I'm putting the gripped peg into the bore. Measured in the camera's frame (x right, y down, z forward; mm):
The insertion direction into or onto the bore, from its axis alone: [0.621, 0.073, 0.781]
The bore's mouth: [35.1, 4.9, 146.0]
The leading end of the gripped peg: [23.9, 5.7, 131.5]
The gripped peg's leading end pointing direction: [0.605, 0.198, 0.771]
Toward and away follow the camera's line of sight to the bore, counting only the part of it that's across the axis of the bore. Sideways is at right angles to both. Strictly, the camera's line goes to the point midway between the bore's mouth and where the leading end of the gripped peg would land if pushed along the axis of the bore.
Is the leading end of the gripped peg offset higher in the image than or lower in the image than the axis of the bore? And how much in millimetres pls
Lower, 2.1 mm
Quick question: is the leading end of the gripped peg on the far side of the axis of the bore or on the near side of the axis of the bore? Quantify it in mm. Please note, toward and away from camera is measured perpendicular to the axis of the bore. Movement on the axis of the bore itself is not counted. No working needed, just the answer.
Near side, 0.4 mm
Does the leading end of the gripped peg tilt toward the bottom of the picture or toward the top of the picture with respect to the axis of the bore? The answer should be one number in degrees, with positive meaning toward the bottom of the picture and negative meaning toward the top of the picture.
7
